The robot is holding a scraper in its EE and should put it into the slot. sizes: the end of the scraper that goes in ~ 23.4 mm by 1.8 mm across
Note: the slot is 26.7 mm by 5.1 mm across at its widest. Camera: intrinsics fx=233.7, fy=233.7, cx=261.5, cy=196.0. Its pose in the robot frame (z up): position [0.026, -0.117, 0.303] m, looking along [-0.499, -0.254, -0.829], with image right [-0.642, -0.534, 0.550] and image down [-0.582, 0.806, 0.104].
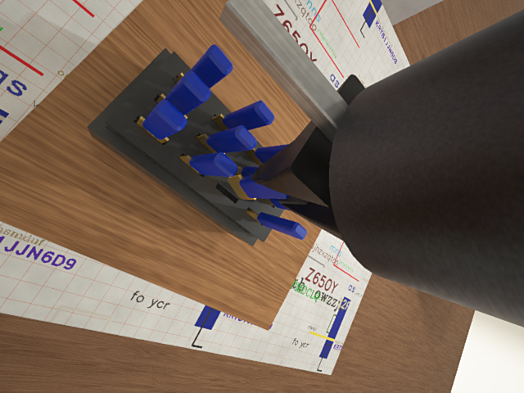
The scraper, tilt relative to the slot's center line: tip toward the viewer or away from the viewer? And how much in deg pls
9° away
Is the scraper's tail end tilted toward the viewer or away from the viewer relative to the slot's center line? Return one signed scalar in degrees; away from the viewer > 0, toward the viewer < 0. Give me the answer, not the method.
-9
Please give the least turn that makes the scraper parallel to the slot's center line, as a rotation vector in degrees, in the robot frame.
[0, -10, 0]
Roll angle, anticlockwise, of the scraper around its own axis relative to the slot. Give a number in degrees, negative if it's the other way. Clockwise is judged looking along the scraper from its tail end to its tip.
-17
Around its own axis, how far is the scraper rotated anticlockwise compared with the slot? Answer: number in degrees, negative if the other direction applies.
-17
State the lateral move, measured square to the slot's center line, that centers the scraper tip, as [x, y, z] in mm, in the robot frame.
[-3.1, 4.7, 0.0]
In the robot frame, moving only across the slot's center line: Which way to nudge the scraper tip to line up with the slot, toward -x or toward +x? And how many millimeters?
3.1 mm -x
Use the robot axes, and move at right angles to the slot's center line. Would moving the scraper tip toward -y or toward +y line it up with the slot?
+y
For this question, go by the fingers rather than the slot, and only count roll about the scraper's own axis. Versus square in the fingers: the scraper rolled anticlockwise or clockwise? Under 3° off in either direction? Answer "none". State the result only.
clockwise
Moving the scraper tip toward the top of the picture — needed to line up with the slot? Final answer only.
no
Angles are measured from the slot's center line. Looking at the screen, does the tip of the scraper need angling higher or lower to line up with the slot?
Higher
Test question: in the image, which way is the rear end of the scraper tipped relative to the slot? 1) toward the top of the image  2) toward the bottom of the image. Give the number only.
1
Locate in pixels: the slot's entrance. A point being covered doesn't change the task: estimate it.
(227, 193)
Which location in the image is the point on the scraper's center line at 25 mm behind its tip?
(243, 187)
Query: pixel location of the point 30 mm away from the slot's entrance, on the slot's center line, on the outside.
(242, 196)
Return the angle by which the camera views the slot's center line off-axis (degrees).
26
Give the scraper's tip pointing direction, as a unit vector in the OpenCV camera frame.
[-0.43, 0.00, 0.90]
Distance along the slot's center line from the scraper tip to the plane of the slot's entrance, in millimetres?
11.5 mm
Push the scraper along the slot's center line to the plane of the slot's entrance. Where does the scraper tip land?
(227, 187)
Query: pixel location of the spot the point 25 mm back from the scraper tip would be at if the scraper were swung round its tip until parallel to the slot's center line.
(246, 190)
